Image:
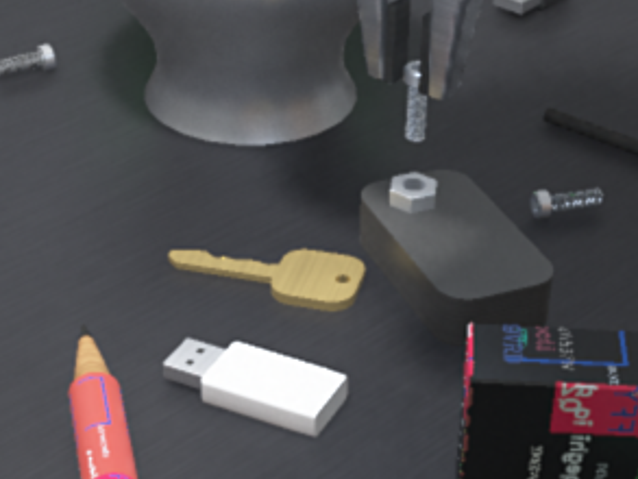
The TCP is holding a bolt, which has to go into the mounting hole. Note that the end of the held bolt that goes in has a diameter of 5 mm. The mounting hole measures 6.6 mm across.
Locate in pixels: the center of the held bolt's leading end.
[415, 137]
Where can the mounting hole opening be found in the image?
[413, 184]
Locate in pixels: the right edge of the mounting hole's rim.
[425, 185]
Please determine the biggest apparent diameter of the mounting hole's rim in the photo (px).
25 px
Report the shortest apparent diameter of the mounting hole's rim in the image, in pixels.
12 px
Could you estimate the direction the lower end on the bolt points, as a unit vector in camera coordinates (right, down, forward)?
[-0.02, 0.75, 0.66]
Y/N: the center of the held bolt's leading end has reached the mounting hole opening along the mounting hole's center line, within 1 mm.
no
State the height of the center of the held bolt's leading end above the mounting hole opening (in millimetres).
14 mm
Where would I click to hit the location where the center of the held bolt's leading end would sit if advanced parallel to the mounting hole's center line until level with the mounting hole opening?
[412, 185]
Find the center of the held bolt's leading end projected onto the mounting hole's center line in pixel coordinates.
[416, 135]
